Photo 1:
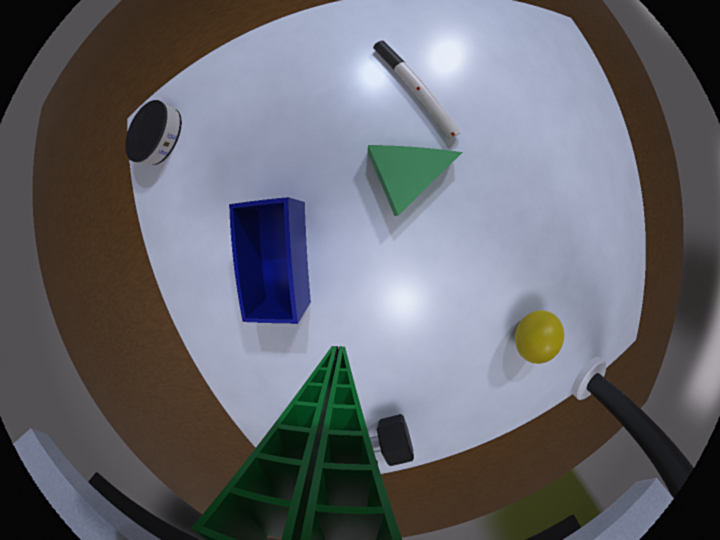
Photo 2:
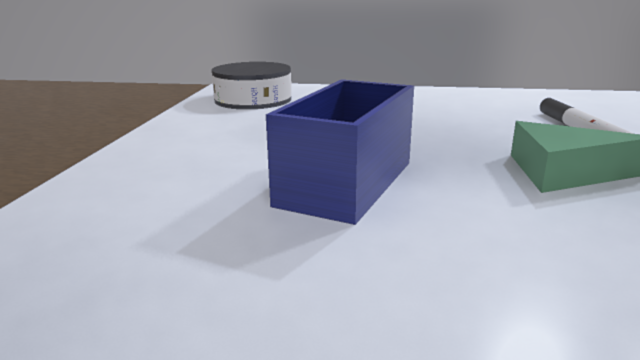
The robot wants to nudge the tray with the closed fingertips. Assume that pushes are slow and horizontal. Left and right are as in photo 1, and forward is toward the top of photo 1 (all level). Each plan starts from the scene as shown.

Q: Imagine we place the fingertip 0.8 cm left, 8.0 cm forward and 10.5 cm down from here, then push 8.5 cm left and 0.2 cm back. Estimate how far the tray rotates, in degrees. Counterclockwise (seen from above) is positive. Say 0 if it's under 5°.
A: 40

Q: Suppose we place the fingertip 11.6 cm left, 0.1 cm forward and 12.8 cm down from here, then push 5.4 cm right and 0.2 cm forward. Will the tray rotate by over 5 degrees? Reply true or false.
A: true

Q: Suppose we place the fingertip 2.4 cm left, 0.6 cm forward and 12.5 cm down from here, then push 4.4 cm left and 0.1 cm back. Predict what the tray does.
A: It slides, and turns clockwise by about 25° (seen from above).

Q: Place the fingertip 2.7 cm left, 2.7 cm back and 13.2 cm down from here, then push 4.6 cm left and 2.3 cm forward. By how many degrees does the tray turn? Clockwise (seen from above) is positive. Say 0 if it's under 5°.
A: 31

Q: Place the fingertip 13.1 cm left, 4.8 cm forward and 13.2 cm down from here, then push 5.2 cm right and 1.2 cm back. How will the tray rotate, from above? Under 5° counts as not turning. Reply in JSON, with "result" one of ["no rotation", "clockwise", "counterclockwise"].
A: {"result": "no rotation"}

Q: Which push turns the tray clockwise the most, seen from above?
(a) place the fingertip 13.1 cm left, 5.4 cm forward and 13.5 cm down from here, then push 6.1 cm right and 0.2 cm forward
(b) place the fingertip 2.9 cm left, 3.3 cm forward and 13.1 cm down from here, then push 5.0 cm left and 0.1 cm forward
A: (a)
